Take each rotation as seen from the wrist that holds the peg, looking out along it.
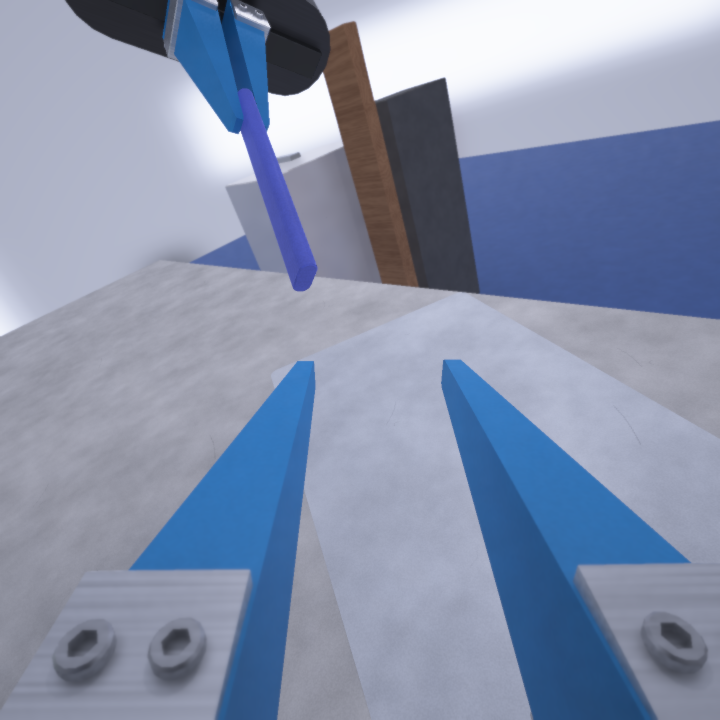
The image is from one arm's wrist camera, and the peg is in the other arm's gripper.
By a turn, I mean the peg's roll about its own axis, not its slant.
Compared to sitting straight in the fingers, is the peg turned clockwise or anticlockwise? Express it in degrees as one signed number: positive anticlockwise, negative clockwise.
-8
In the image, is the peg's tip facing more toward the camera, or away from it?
toward
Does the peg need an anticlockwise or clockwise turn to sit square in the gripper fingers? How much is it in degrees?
8° anticlockwise
